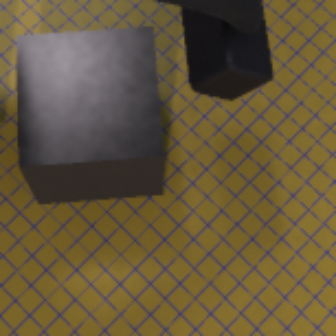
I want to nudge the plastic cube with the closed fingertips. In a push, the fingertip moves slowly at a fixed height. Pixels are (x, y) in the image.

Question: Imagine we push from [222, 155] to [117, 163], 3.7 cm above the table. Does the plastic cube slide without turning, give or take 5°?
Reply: No.
